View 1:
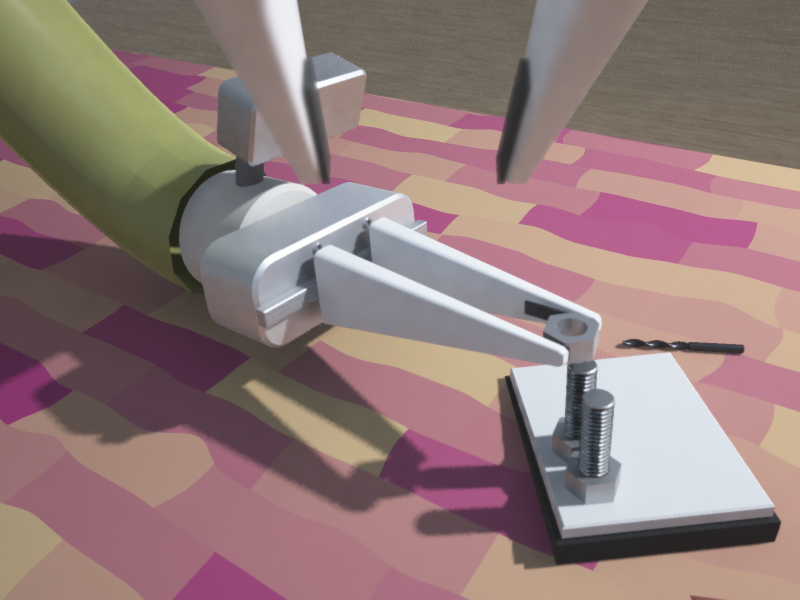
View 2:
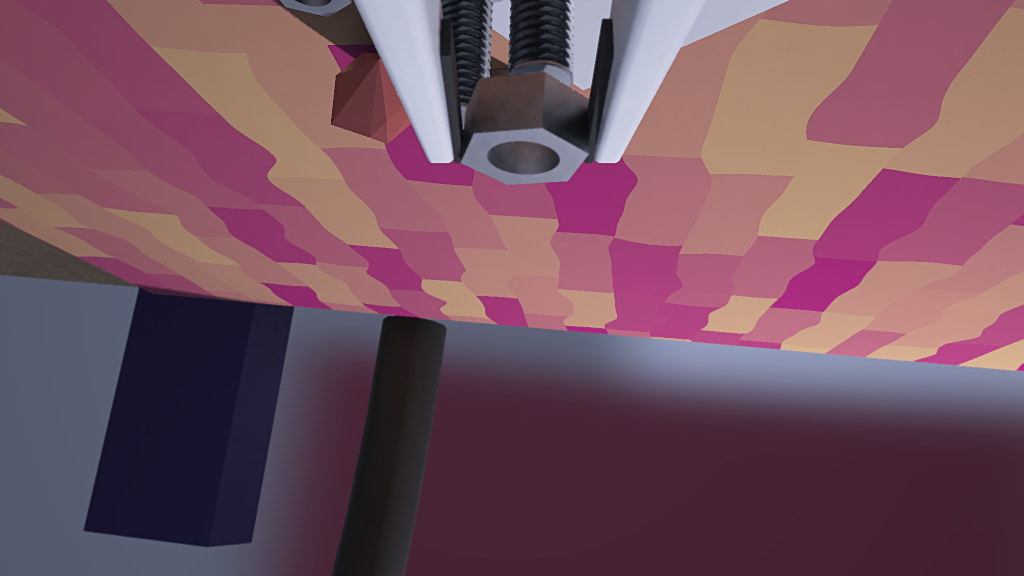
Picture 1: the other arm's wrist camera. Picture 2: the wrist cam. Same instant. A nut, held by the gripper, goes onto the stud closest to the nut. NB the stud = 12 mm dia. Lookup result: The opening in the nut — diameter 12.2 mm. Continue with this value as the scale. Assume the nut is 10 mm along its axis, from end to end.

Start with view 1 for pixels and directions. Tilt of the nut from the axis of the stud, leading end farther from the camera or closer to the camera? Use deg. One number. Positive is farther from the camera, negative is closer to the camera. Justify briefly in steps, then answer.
If it were straight, the nut would be seen about 56° from end-on
It's seen about 54° from end-on
Its tail end leans 56 - 54 = 2° closer to the camera, so its leading end points farther from the camera
Answer: 2
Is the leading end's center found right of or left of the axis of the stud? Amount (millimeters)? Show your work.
Leading end at (570, 348), stud at (582, 364)
Gap along the axis ≈ 7.3 mm
Pushed straight on, it lands at (569, 363)
Its miss has a component of 12.6 px left
Scale that way ≈ 2.6 px/mm
Offset = 12.6 / 2.6 = 4.8 mm
Answer: left, 4.8 mm
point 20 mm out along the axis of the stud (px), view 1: (584, 321)
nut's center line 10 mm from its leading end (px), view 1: (571, 327)
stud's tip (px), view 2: (540, 81)
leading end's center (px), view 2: (526, 104)
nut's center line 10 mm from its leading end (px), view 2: (523, 157)
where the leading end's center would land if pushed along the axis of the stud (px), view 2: (528, 67)
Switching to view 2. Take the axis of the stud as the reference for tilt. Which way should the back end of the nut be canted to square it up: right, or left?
It should be canted right.
